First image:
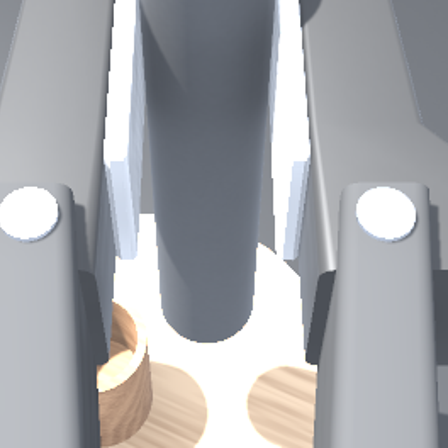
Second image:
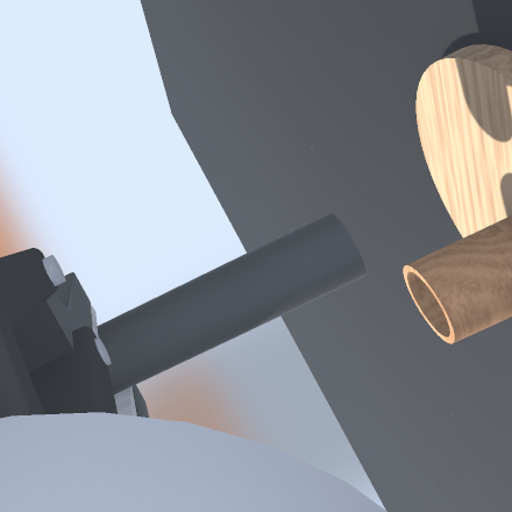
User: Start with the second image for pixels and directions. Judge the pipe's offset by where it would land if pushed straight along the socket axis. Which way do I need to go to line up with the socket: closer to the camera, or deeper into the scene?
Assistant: Deeper into the scene.

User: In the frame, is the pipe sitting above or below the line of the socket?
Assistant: Above
